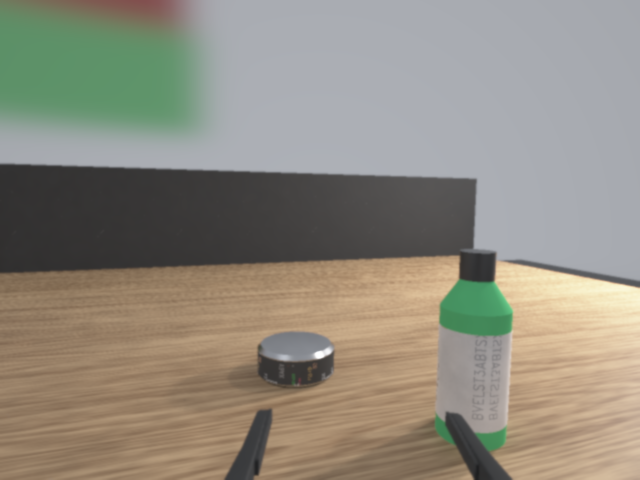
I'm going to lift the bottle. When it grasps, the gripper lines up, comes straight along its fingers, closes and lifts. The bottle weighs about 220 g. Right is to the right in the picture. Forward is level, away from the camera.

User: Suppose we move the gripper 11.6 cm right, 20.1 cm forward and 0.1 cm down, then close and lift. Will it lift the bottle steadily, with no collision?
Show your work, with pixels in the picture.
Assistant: Open fingertips: (451, 283) and (516, 284)
Their height above the table: 12.8 cm
Way in: clear.
The fingers overlap it by 0.1 cm from their tips.
They meet a corner or a slope.
That's too steep for friction to hold.
Answer: No.
